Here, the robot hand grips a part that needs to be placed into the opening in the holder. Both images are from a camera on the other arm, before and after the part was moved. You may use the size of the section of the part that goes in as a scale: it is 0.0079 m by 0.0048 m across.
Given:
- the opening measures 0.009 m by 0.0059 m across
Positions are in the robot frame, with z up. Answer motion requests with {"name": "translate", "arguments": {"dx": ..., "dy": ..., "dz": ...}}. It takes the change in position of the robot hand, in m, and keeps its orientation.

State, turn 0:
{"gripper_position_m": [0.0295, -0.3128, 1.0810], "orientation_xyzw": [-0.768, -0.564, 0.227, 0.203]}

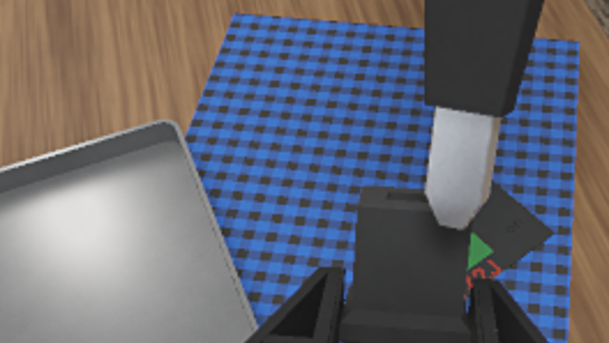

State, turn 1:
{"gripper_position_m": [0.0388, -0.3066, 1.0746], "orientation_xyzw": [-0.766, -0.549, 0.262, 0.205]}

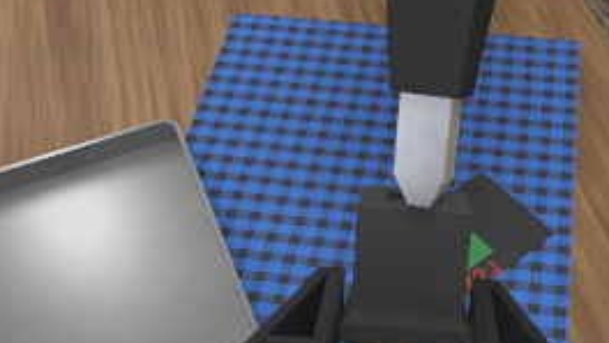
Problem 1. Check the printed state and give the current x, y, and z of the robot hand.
[0.0388, -0.3066, 1.0746]
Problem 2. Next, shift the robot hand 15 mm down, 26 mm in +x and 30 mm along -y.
{"name": "translate", "arguments": {"dx": 0.0260, "dy": -0.0300, "dz": -0.0150}}
